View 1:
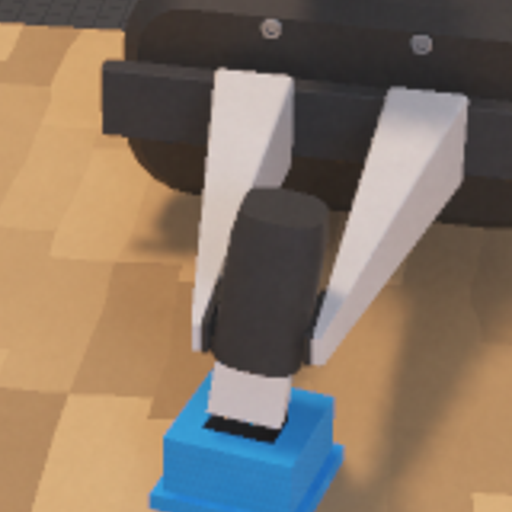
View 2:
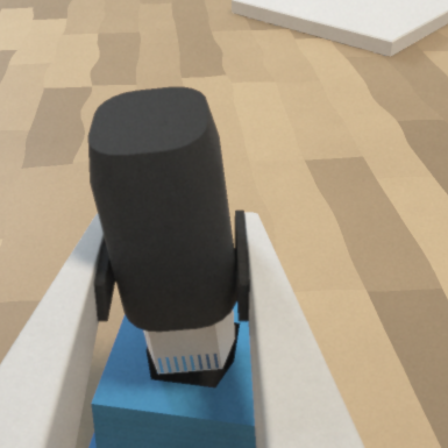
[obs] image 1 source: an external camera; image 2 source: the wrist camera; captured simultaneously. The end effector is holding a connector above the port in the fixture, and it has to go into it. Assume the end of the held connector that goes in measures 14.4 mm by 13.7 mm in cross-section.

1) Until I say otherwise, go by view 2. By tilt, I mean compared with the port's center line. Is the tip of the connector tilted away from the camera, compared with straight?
Yes

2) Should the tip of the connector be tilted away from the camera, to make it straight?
No

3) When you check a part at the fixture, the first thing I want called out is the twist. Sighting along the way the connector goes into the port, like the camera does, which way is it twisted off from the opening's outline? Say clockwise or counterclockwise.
counterclockwise

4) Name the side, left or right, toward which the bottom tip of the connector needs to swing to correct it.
left

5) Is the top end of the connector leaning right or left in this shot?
Left.

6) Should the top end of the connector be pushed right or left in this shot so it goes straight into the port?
Right.
